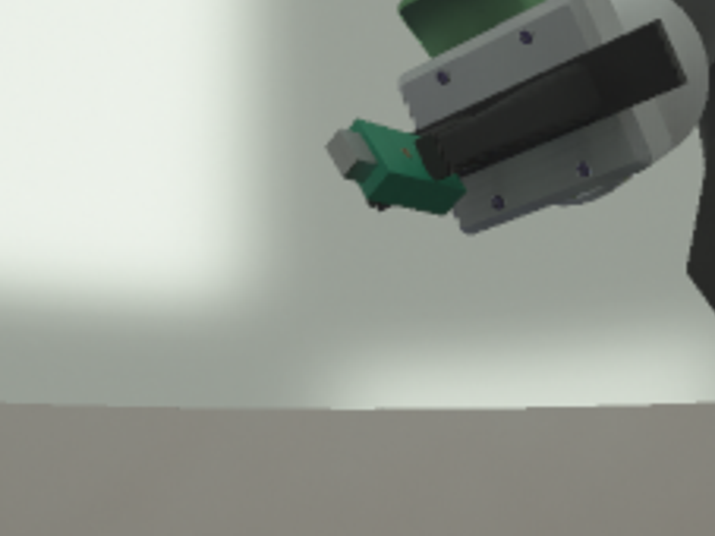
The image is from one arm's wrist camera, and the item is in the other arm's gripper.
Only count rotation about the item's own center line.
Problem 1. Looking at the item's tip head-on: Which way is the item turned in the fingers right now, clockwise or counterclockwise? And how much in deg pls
Counterclockwise, 26°
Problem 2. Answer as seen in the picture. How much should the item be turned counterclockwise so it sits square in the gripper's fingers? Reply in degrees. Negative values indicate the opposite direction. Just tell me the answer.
-26
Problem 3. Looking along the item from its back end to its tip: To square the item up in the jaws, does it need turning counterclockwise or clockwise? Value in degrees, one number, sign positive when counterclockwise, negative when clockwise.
26
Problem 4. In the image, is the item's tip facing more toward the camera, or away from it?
Toward
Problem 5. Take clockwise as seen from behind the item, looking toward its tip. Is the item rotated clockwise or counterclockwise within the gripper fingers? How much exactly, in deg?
Clockwise, 26°
